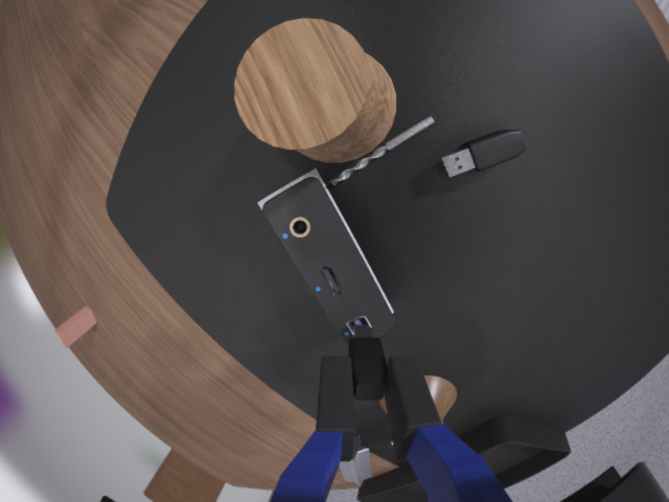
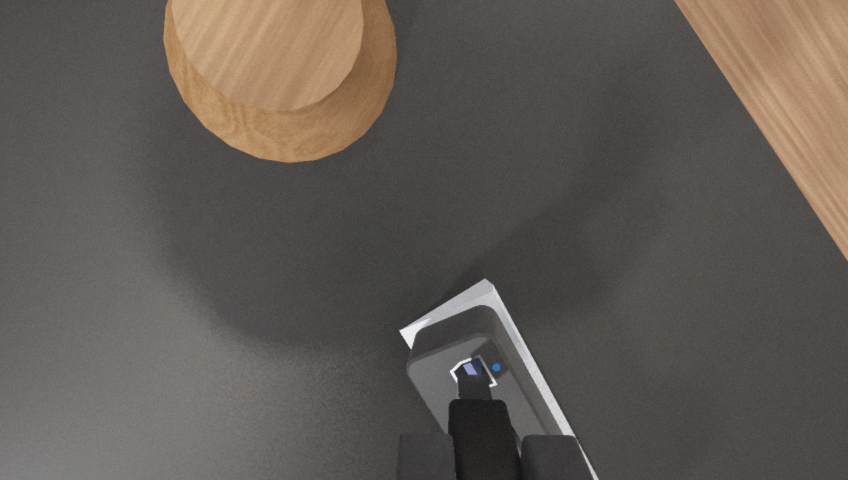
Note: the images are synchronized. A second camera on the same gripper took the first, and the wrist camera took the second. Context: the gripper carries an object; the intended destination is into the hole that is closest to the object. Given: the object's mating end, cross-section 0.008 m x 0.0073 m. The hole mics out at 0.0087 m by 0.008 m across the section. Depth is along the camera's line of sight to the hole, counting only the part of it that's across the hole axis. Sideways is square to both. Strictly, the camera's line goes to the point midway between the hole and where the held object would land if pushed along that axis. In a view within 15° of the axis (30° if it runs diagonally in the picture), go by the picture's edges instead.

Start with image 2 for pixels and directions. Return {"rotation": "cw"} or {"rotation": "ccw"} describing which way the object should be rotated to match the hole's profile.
{"rotation": "ccw"}

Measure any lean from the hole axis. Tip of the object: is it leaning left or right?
Left.

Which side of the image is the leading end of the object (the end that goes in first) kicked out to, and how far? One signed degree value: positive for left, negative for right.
7°

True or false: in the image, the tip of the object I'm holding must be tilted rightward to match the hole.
True

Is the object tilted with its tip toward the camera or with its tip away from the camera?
It's tilted 4° with its tip away from the camera.

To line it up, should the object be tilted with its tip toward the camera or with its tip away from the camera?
Tilt it 4° with its tip toward the camera.

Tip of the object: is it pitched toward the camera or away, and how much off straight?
Away, 4°
